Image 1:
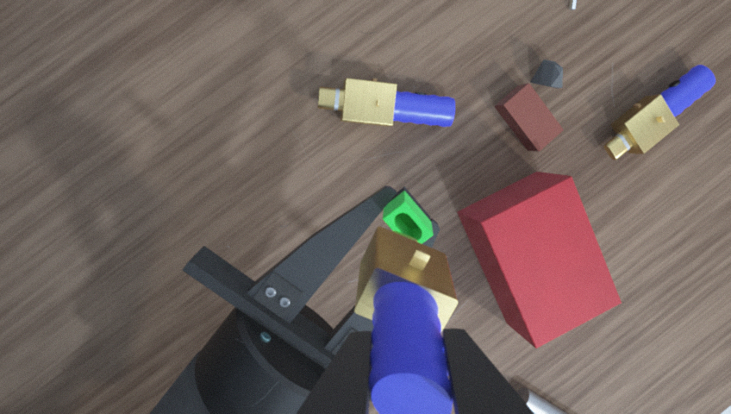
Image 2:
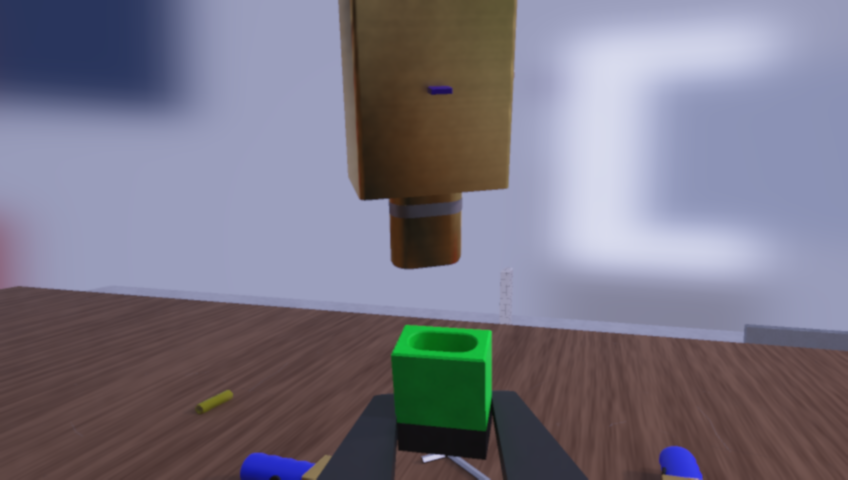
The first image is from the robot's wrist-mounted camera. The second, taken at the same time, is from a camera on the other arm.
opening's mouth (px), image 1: (407, 227)
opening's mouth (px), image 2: (442, 341)
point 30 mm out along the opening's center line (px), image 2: (436, 200)
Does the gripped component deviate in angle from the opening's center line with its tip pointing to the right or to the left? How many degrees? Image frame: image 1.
1° left
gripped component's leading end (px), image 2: (426, 260)
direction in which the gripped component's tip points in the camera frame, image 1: [0.04, -0.34, 0.94]
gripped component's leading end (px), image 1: (401, 241)
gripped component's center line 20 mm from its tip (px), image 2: (425, 157)
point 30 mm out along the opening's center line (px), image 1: (408, 256)
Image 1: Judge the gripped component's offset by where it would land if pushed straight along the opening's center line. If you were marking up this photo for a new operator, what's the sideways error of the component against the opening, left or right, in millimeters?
Left, 2.5 mm
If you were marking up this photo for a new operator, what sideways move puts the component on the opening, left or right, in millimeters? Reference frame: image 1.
Right, 2.5 mm
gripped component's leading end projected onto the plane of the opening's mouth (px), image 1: (401, 225)
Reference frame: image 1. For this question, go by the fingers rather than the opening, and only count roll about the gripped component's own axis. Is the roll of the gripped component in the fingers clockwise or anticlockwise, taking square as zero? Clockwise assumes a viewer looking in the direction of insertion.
clockwise
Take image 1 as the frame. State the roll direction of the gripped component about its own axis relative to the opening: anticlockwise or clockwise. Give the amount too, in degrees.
26° anticlockwise
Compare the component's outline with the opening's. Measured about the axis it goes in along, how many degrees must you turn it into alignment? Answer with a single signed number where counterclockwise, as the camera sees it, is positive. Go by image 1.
-26 degrees
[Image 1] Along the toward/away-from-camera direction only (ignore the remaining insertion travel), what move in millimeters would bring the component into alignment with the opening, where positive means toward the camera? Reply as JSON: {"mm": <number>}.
{"mm": -0.9}
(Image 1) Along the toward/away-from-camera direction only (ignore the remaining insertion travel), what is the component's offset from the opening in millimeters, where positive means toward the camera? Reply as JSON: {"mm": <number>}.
{"mm": 0.9}
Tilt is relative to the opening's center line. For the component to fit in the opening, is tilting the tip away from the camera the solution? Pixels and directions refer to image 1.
Yes
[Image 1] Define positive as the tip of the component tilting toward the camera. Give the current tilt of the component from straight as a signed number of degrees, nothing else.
2
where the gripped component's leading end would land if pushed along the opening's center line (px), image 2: (430, 343)
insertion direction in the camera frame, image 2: [0.05, 0.93, 0.36]
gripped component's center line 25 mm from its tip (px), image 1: (403, 271)
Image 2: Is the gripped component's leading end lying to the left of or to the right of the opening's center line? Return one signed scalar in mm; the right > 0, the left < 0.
-2.5
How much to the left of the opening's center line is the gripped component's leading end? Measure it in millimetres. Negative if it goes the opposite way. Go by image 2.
2.5
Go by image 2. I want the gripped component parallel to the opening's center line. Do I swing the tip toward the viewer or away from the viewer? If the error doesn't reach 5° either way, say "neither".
neither
